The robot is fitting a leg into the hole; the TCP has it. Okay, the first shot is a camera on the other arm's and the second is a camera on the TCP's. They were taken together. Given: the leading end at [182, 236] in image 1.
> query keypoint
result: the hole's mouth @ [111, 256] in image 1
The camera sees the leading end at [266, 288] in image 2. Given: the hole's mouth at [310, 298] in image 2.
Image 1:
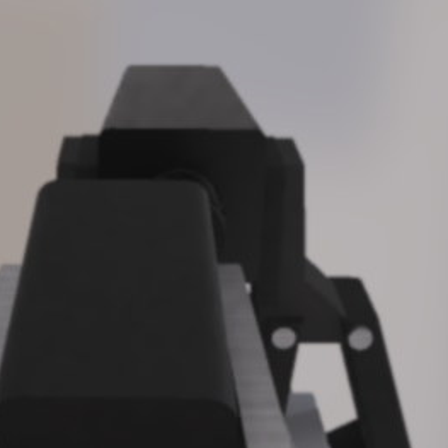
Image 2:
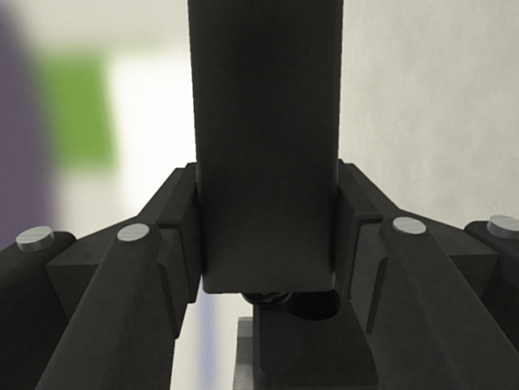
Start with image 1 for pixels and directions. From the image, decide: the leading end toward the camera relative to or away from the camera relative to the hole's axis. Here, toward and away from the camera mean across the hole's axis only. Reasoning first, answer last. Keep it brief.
Image 1: leading end at [182, 236], hole at [111, 256]
Image 2: leading end at [266, 288], hole at [310, 298]
Let g be the gap along the axis, d the offset away from image 1's camera, and s the offset to the right in image 1
s ≈ 12.4 mm
In image 1 it looks 4.0 mm out along the axis: 0.48 g - 0.88 d + 0.06 s = 4.0
In image 2 it looks 1.2 mm out along the axis: 0.76 g - 0.64 d - 0.13 s = 1.2
Solving: g = 1.1 mm, d = -3.1 mm
Answer: toward

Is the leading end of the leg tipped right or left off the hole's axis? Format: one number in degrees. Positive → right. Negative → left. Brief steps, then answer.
Leading end at [182, 236]
50 mm back along its center line: [175, 147]
If it were straight, that would be at [174, 129]
The difference has a component of 1.0 px right
At about 4.61 px/mm, that's 1.0 / 4.61 = 0.2 mm
Its back end leans asin(0.2 / 50) = 0° that way
Answer: 0

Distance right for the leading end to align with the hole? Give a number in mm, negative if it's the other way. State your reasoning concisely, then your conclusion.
Leading end at [182, 236], hole at [111, 256]
Gap along the axis ≈ 1.0 mm
Pushed straight in, it lands at [182, 239]
Its miss has a component of 71.8 px right
Scale that way ≈ 5.8 px/mm
Offset = 71.8 / 5.8 = 12.4 mm
Answer: -12.4

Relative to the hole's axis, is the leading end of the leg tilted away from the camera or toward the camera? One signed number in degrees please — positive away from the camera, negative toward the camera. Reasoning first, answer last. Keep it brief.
Leading end at [182, 236]
50 mm back along its center line: [175, 147]
If it were straight, that would be at [174, 129]
The difference has a component of 17.9 px away from the camera
At about 4.3 px/mm, that's 17.9 / 4.3 = 4.2 mm
Its back end leans asin(4.2 / 50) = 5° that way, so its leading end points toward the camera
Answer: -5

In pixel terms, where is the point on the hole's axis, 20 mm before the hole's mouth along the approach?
[114, 205]

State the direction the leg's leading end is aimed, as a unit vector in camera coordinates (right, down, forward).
[-0.03, 0.37, -0.93]

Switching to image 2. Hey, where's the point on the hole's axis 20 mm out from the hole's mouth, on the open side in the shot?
[314, 236]

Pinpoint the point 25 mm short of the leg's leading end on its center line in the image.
[265, 214]

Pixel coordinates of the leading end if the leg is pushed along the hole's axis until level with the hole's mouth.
[266, 291]

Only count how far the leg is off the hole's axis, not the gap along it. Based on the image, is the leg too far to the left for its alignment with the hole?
Yes

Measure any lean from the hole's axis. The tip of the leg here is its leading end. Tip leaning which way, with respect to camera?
Away from the camera.

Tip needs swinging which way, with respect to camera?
Toward the camera.
